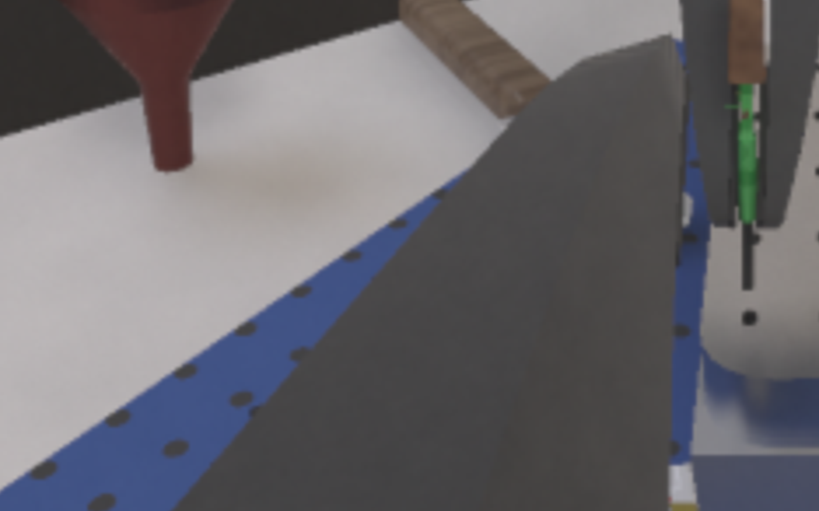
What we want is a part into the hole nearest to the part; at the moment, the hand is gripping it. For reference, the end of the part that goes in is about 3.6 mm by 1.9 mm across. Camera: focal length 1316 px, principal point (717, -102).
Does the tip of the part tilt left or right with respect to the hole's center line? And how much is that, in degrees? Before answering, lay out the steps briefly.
Tip at (748, 287)
30 mm back along its center line: (747, 105)
If it were straight, that would be at (739, 124)
The difference has a component of 9.2 px right
At about 6.23 px/mm, that's 9.2 / 6.23 = 1.5 mm
Its rear end leans asin(1.5 / 30) = 3° that way, so its tip points left
Answer: left, 3°
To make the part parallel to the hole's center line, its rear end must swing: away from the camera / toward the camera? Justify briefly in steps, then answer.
If it were straight, the part would be seen about 55° from end-on
It's seen about 72° from end-on
Its rear end leans 72 - 55 = 17° away from the camera, so its tip points toward the camera
Answer: toward
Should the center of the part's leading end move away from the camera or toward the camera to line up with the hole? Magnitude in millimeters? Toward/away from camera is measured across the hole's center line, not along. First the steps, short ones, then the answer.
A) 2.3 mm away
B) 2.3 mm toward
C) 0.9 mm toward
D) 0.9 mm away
Tip at (748, 287), hole at (749, 317)
Gap along the axis ≈ 7.5 mm
Pushed straight in, it lands at (750, 326)
Its miss has a component of 8.4 px toward the camera
Scale that way ≈ 3.73 px/mm
Offset = 8.4 / 3.73 = 2.3 mm
Answer: A
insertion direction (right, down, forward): [0.05, 0.95, 0.32]
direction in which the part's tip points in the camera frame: [0.01, 1.00, 0.02]
